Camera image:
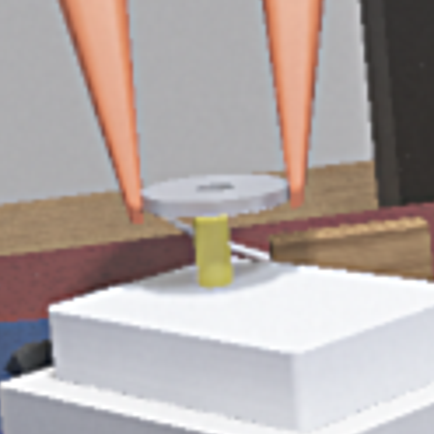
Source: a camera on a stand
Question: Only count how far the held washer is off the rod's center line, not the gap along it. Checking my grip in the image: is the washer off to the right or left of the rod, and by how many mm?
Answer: Right, 2.3 mm
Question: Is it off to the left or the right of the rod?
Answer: right
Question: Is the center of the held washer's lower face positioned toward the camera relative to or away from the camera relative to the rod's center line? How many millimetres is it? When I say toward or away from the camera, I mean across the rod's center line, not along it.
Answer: Can't tell exactly from this view: probably between 20.0 mm toward and 4.0 mm away. A closer look or another angle would help.
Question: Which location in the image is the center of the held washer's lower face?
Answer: (215, 202)
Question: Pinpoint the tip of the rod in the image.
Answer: (209, 218)
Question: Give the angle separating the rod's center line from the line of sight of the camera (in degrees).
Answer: 79°
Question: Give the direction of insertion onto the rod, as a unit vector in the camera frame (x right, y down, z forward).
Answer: [0.09, 0.99, 0.09]
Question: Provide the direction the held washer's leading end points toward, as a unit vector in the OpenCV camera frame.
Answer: [0.06, 0.99, 0.09]
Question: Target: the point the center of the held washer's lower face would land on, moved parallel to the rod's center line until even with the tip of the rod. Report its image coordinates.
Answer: (217, 217)
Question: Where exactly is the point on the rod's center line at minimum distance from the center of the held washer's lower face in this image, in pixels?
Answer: (208, 203)
